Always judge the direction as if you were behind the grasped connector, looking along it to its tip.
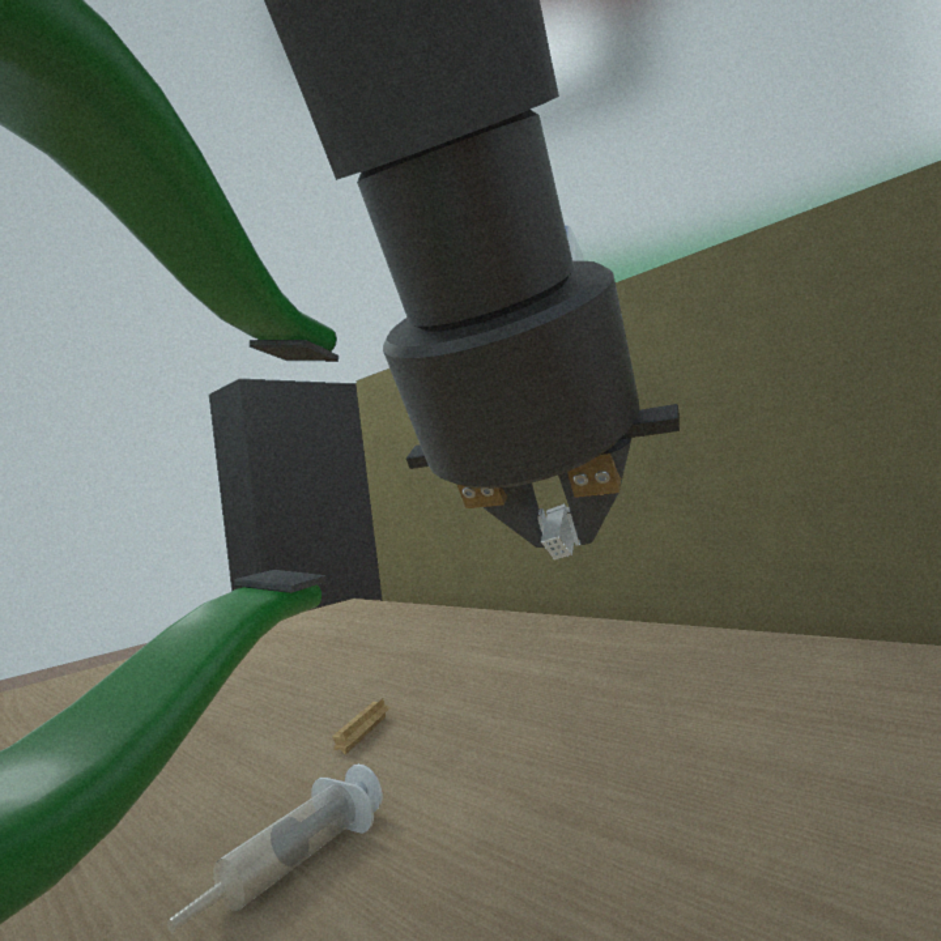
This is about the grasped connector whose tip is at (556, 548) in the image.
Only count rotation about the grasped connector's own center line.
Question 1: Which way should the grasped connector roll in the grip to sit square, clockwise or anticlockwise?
Anticlockwise
